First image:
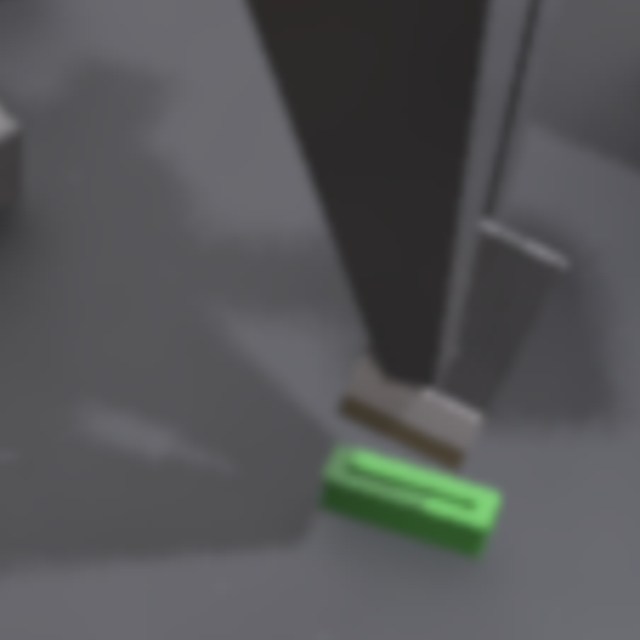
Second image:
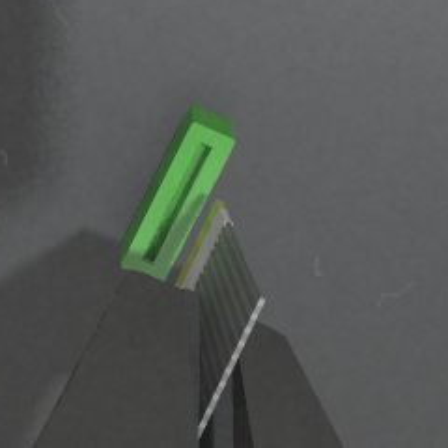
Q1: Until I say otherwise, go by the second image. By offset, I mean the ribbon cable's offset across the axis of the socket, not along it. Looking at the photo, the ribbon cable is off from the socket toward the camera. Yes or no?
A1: No

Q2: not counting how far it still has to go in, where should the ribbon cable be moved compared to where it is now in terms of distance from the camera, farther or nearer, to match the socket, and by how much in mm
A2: nearer, 3.0 mm

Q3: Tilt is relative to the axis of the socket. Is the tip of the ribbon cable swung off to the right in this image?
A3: No.

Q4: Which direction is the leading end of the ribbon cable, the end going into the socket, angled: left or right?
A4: left

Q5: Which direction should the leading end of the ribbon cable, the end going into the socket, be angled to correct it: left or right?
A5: right

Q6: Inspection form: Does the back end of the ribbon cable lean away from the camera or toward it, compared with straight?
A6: The back end leans 11° toward the camera.

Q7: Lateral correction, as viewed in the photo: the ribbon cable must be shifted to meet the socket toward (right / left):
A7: Left

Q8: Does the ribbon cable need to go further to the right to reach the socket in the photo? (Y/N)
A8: N

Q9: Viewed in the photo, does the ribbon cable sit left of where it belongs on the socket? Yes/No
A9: No
